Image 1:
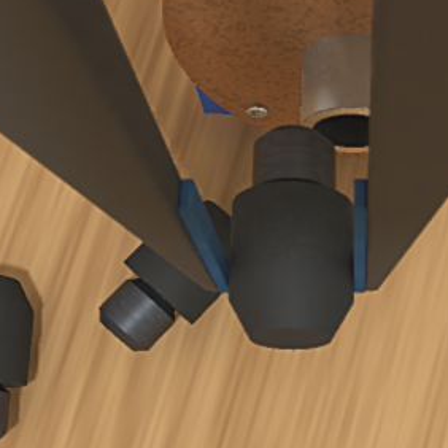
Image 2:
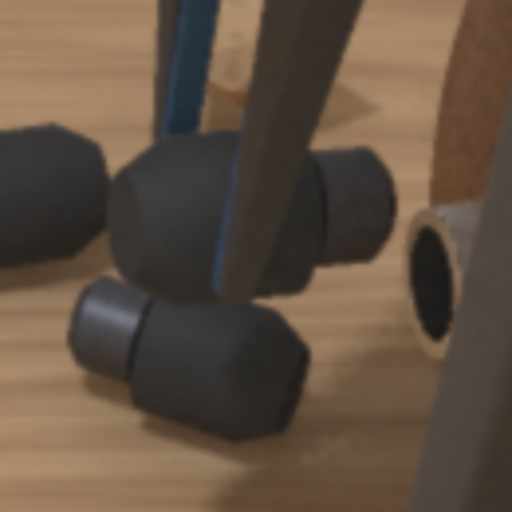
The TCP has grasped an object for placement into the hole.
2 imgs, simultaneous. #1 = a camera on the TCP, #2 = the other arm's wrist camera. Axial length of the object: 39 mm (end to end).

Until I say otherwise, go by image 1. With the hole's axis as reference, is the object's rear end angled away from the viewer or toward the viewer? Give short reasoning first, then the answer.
Tip at (294, 139)
30 mm back along its center line: (291, 291)
If it were straight, that would be at (291, 296)
The difference has a component of 3.6 px toward the viewer
At about 1.26 px/mm, that's 3.6 / 1.26 = 2.9 mm
Its rear end leans asin(2.9 / 30) = 6° that way, so its tip points away from the viewer
Final answer: toward
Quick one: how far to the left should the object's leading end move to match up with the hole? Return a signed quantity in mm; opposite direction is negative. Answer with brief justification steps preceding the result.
Tip at (294, 139), hole at (352, 131)
Gap along the axis ≈ 4.6 mm
Pushed straight in, it lands at (295, 116)
Its miss has a component of 57.1 px to the left
Scale that way ≈ 5.21 px/mm
Offset = 57.1 / 5.21 = 11.0 mm
Final answer: -11.0
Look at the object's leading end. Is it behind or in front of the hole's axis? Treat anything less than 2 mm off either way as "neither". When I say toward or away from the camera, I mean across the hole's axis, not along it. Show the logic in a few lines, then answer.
Image 1: tip at (294, 139), hole at (352, 131)
Image 2: tip at (380, 203), hole at (431, 284)
Let g be the gap along the axis, d the offset away from image 1's camera, and s the offset to the right in image 1
s ≈ -11.0 mm
In image 1 it looks 1.6 mm out along the axis: 0.91 g + 0.41 d + 0.02 s = 1.6
In image 2 it looks -11.8 mm across the axis (down is positive): 0.73 d + 0.68 s = -11.8
Solving: g = 4.7 mm, d = -5.9 mm
Final answer: in front
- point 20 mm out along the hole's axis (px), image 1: (351, 229)
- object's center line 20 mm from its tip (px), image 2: (250, 215)
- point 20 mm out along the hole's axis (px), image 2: (300, 308)
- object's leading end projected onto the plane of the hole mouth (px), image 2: (411, 198)
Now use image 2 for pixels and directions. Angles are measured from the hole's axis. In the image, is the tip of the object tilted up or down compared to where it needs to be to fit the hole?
down
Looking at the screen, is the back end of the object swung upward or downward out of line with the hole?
upward
